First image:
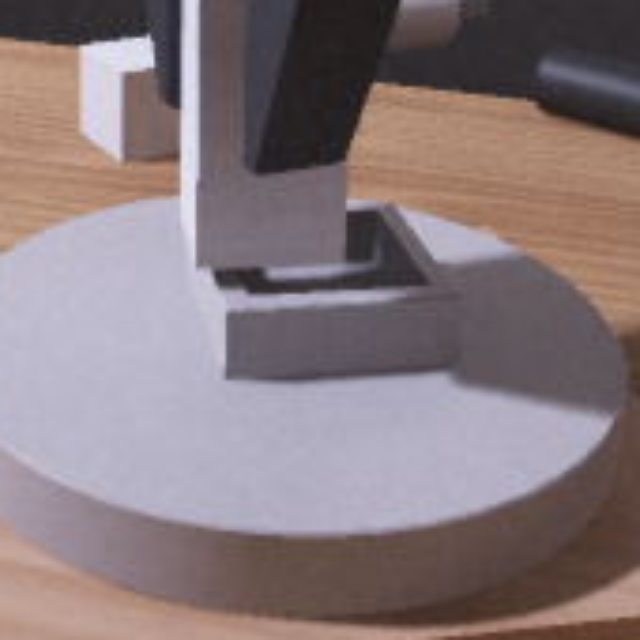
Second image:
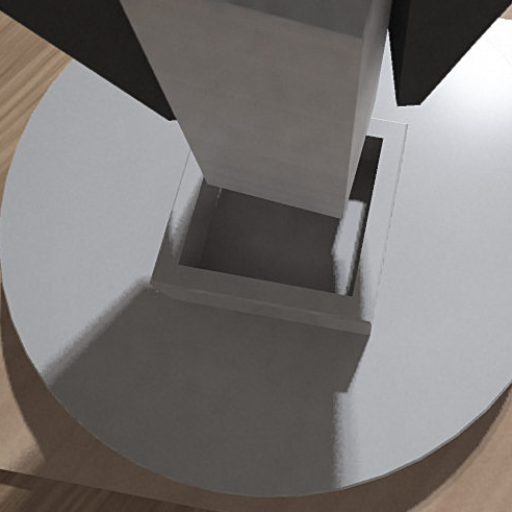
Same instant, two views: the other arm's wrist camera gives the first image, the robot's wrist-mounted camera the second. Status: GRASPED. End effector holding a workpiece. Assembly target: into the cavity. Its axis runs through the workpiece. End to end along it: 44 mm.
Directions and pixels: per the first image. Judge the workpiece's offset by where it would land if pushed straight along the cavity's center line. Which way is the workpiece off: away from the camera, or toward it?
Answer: toward
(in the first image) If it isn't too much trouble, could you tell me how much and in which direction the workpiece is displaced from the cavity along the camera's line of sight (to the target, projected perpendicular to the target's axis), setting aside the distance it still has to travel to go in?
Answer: 2.5 mm toward the camera
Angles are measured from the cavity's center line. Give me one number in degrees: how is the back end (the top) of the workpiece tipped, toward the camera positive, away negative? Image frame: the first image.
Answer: -4°
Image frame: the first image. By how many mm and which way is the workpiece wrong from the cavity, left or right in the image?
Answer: 9.0 mm left
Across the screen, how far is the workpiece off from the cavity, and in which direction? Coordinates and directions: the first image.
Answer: 9.0 mm to the left
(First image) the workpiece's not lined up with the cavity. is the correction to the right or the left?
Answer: to the right
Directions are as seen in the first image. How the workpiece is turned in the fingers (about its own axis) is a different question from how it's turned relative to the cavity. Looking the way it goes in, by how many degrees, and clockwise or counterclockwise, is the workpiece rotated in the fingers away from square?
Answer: It's rotated 18° clockwise away from square.
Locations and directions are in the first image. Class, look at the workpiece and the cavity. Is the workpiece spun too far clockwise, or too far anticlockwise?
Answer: clockwise
